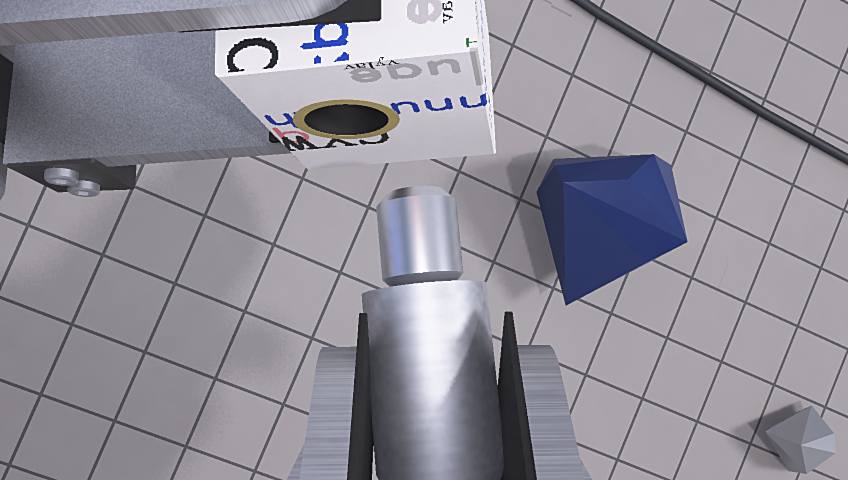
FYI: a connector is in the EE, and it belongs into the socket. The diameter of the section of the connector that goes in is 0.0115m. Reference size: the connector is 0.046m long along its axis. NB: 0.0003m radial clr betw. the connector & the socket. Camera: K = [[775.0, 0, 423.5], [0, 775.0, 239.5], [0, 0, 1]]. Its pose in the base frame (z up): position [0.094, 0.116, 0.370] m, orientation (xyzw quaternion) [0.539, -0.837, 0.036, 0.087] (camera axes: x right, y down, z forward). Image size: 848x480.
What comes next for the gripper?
Tilt the connector's rear end 3.3 degrees left and 3.5 degrees closer to the camera, pivoting on its tip. Move the connector 9.6 mm left and 1.0 mm closer to the camera. Then push it straight in.
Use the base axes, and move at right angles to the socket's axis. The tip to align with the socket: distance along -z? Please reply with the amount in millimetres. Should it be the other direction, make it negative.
0.3
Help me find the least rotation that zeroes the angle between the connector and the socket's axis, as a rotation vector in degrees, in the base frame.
[0, 3, -4]
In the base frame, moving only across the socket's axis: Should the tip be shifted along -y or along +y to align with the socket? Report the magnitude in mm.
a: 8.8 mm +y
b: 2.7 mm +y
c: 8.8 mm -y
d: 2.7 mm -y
a
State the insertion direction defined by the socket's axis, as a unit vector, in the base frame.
[0.88, -0.41, -0.25]
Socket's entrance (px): (346, 120)
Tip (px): (415, 192)
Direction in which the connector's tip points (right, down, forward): [-0.09, -0.98, 0.16]
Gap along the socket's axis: 10.8 mm
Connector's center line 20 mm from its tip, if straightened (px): (420, 331)
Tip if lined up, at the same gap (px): (347, 192)
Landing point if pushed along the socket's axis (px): (412, 121)
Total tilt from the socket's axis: 4.8 degrees
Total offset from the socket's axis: 9.7 mm
